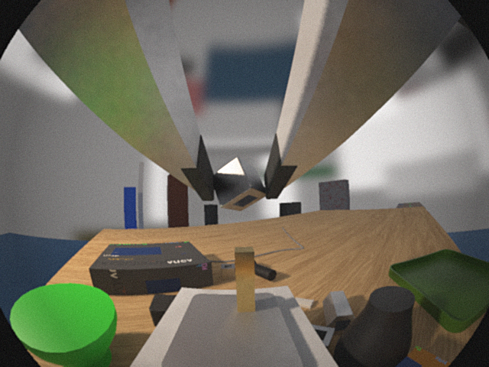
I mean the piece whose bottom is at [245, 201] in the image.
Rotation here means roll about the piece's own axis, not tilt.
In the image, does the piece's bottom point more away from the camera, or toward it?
toward

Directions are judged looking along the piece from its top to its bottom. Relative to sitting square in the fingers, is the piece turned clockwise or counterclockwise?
clockwise
